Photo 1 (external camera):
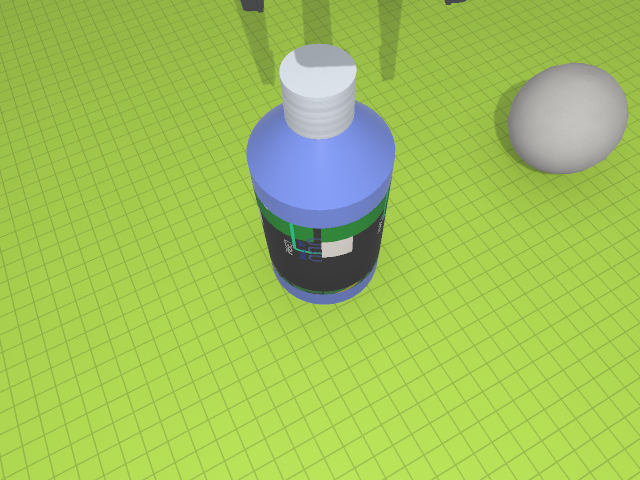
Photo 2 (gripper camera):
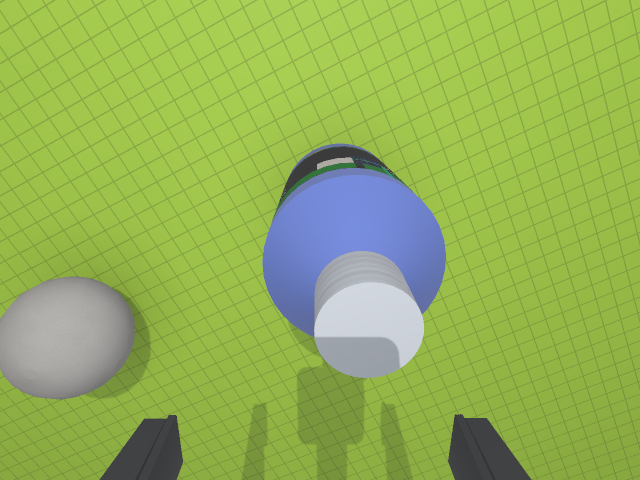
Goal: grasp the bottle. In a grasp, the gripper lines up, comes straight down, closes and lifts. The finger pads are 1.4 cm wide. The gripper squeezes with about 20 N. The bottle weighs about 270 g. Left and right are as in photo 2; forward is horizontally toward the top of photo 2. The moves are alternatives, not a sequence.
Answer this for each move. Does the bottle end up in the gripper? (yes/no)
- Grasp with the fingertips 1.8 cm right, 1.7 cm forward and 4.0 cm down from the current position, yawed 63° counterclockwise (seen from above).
yes
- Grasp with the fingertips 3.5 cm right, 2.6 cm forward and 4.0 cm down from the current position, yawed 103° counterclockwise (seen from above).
no
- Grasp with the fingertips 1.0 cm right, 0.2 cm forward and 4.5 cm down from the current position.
no
